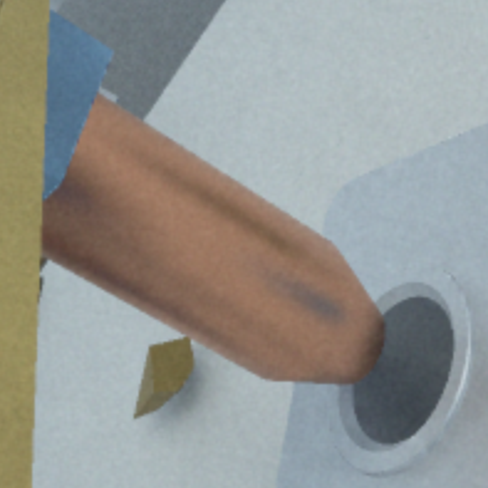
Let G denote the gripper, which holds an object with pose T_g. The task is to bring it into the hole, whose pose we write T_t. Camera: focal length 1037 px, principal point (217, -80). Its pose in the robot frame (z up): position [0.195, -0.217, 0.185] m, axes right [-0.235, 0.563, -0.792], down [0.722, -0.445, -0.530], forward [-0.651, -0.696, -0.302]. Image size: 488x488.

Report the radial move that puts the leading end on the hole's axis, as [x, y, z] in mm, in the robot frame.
[-0.2, -0.1, 0.0]
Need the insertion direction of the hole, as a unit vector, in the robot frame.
[0.00, 0.00, -1.00]
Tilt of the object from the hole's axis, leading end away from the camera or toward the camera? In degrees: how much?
away, 4°
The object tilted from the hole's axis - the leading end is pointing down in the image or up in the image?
down
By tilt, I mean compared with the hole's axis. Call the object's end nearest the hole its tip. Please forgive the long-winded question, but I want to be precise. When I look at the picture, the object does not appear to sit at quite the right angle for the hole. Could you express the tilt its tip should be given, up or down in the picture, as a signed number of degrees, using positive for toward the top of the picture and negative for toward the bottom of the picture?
+2°
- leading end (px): (355, 343)
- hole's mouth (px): (393, 363)
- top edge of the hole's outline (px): (422, 294)
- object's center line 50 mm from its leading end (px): (145, 217)
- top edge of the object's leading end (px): (373, 305)
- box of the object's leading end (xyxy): [326, 303, 385, 385]
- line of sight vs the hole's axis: 53°
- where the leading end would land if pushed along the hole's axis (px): (393, 364)
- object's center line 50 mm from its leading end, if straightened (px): (133, 223)
